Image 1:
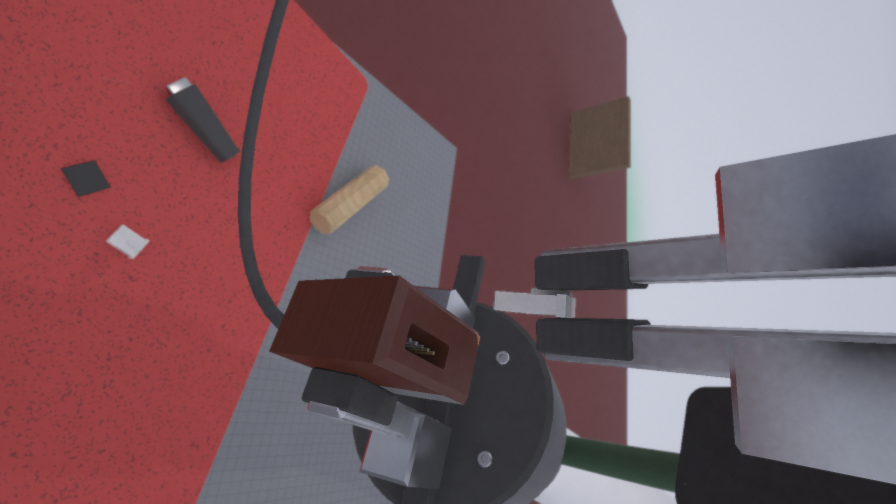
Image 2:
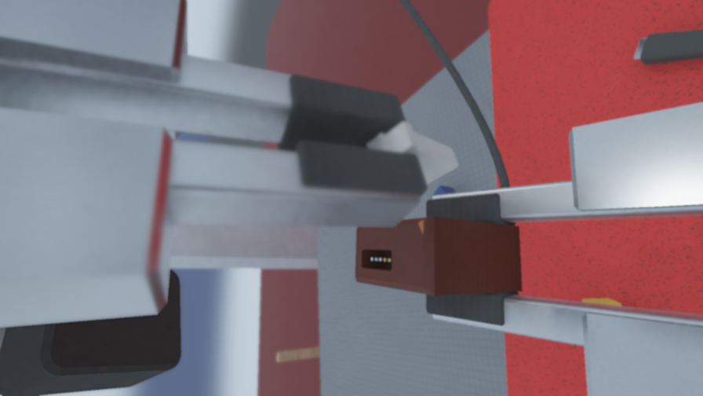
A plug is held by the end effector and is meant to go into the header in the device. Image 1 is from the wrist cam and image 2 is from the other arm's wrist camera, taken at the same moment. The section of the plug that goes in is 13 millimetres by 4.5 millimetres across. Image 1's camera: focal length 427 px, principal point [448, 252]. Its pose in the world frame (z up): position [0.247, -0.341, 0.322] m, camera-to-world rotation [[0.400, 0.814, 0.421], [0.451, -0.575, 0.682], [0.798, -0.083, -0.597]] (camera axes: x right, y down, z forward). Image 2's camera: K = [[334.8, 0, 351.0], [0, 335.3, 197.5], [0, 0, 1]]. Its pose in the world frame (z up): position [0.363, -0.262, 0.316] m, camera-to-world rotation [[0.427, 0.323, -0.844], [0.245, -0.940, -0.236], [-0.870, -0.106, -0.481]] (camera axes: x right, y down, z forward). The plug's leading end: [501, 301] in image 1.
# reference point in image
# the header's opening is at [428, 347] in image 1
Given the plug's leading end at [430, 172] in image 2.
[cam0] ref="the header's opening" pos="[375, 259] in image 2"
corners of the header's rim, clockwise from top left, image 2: [361, 249], [392, 249], [391, 271], [361, 268]

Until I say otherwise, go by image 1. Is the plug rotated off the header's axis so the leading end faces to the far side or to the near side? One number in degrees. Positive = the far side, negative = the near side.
-11

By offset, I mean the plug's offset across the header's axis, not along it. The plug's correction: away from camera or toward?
Toward the camera.

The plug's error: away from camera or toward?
Away from the camera.

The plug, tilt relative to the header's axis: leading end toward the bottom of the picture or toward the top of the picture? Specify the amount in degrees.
4 degrees up

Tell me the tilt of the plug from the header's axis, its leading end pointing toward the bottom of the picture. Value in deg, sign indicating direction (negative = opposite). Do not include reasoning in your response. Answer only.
-4
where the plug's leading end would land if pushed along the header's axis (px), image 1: [495, 301]
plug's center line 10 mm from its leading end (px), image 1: [541, 305]
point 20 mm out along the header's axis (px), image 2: [305, 257]

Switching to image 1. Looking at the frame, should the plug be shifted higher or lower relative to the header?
Lower

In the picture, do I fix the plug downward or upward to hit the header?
Fix it downward in the picture.
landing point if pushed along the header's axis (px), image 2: [435, 173]
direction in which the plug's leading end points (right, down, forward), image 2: [0.73, 0.13, 0.67]
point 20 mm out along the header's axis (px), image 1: [520, 354]

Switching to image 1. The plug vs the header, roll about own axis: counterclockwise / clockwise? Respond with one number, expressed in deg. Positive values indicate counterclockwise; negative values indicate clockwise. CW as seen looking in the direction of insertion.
20
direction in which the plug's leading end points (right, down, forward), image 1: [-0.91, -0.03, 0.42]
